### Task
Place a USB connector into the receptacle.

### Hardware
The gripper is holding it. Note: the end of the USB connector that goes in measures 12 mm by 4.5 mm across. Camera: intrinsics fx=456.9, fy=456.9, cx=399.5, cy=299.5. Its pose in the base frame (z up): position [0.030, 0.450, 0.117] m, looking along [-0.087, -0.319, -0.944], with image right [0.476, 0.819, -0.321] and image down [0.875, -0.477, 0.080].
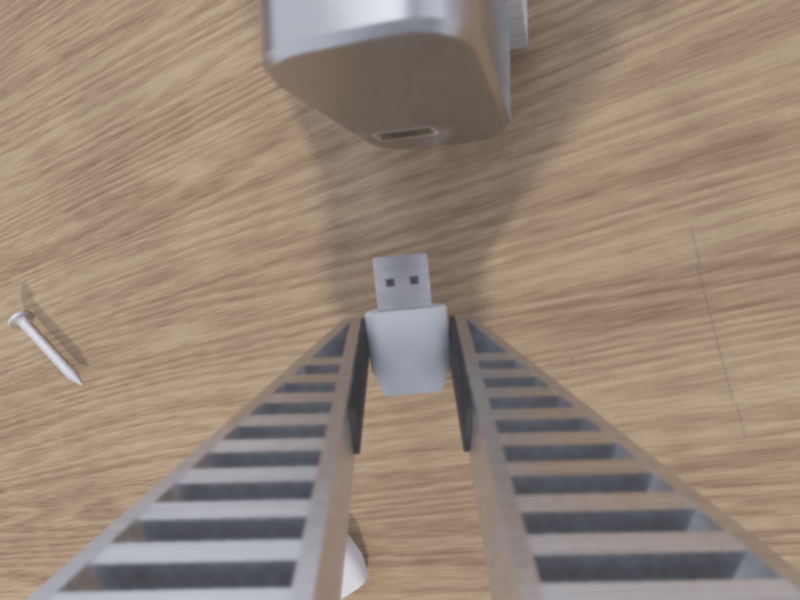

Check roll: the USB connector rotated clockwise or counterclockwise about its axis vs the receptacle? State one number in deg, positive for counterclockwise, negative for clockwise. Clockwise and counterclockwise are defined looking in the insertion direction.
-18
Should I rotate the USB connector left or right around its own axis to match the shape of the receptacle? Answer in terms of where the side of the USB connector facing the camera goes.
left
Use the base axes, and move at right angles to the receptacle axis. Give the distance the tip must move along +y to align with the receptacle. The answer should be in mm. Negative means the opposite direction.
1
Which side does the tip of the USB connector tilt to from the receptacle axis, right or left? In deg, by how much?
4° left
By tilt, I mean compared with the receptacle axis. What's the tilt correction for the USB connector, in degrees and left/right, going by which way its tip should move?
4° right
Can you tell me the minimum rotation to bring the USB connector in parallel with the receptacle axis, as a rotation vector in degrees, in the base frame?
[-2, -4, -3]
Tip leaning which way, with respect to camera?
Toward the camera.
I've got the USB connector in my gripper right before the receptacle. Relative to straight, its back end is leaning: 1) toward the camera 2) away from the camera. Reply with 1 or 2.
2
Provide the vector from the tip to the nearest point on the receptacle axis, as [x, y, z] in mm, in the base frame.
[0.7, 1.3, -2.1]
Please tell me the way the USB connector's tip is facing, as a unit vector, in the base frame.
[-0.90, 0.43, 0.07]
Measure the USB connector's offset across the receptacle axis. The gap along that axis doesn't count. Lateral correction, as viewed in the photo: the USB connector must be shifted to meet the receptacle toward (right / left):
Right
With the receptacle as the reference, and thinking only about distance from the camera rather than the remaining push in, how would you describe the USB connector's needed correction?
Further from the camera
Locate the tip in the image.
[399, 255]
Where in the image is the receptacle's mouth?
[405, 133]
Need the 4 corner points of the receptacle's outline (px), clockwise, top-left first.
[374, 134], [429, 127], [435, 133], [382, 140]
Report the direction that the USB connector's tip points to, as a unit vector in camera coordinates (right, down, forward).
[-0.10, -0.99, -0.13]
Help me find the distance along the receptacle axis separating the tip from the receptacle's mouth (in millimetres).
27
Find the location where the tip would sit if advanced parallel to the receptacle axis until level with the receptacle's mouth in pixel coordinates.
[396, 132]
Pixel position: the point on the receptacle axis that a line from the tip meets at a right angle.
[408, 255]
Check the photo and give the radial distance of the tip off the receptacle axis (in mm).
3
